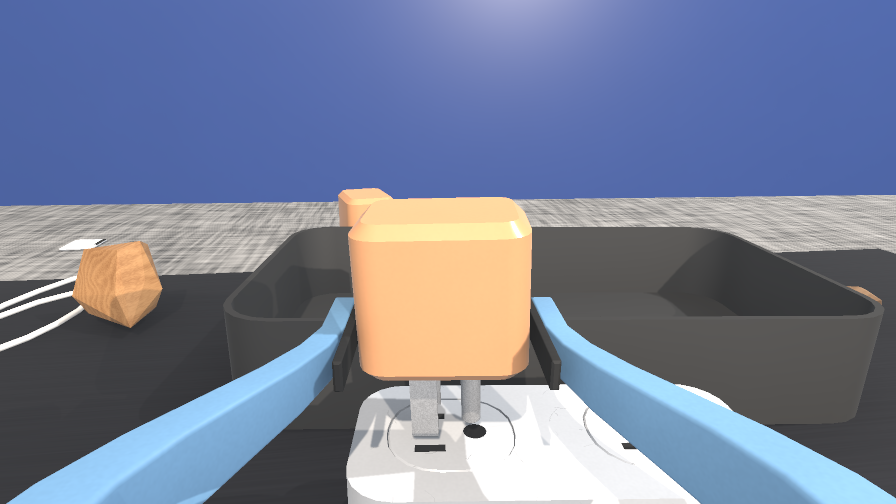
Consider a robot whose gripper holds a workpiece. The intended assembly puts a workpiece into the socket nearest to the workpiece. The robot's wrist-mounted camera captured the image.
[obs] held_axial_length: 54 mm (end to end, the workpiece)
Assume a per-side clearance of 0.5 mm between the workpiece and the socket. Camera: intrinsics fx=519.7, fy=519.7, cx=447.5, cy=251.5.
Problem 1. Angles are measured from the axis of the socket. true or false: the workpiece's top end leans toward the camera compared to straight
true

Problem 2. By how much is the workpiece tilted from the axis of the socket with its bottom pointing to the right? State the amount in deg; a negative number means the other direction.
2

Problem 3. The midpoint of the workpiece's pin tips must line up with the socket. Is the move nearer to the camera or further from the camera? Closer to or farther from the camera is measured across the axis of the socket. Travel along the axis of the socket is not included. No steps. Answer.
nearer

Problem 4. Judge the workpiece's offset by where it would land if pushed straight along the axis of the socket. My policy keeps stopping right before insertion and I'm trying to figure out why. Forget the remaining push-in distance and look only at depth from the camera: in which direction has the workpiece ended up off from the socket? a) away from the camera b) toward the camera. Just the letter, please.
a

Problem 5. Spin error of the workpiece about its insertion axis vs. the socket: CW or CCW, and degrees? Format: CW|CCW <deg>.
CW 3

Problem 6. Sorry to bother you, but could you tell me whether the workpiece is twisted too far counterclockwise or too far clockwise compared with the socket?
Clockwise

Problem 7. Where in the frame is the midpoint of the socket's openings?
[451, 431]

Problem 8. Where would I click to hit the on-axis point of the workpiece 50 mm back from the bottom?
[441, 228]

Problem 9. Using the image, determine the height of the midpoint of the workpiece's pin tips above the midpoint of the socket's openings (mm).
1.6 mm

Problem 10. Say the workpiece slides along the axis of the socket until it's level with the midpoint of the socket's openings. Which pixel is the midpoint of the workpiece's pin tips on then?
[447, 424]
